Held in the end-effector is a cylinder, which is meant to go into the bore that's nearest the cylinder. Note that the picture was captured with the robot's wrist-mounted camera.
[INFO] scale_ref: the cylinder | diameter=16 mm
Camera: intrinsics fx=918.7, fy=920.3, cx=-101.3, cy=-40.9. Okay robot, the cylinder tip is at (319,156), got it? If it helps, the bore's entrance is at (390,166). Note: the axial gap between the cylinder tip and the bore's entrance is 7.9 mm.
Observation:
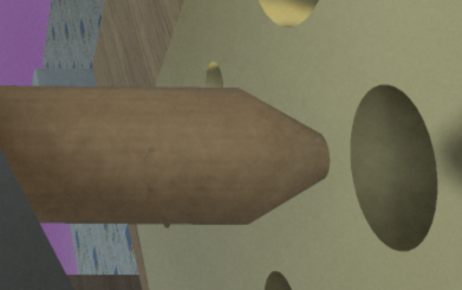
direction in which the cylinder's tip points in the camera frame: [1.00, 0.01, 0.00]
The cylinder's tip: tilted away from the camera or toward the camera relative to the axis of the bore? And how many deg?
0.1 degrees away
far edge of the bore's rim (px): (350,165)
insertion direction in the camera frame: [1.00, 0.00, 0.00]
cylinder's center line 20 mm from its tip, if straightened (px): (152,155)
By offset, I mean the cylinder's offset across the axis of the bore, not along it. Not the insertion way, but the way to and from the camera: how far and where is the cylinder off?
0.8 mm too far from the camera
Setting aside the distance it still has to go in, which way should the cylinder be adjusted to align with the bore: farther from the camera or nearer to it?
Nearer
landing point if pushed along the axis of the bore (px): (385,156)
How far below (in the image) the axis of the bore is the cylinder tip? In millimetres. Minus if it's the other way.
-1.2
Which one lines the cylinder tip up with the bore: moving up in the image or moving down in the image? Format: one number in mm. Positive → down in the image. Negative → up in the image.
1.2
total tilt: 0.4 degrees
